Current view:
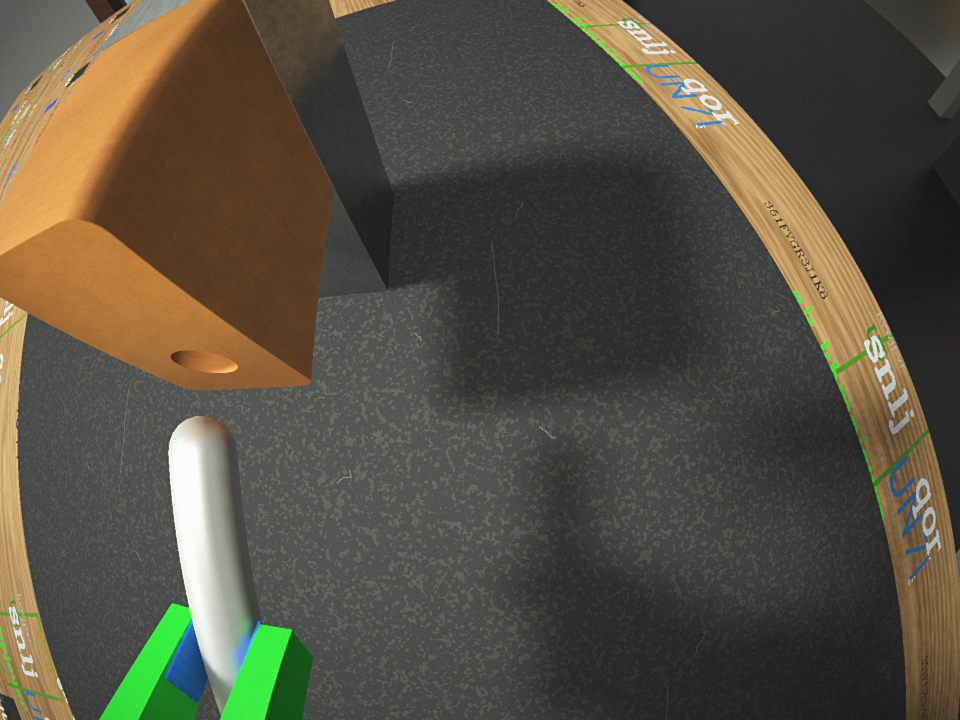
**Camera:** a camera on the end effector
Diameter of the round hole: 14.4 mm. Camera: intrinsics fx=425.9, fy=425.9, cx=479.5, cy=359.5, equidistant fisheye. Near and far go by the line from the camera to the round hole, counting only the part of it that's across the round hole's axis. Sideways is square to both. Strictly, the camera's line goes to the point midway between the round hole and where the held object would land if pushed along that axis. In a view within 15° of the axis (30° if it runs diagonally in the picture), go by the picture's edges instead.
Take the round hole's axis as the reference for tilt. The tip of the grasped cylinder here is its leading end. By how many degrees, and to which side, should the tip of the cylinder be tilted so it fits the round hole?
7° to the right

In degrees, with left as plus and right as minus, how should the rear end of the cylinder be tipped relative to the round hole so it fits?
+7°

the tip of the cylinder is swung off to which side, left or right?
left

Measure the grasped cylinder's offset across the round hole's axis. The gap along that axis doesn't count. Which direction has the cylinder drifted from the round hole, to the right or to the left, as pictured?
It has drifted to the right.

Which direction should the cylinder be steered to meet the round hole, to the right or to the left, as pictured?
It should be steered to the left.

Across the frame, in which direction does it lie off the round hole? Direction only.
right

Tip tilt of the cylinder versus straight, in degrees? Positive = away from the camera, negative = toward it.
-3°

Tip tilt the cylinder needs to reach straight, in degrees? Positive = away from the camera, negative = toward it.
+3°

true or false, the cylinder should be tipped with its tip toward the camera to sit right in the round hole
false
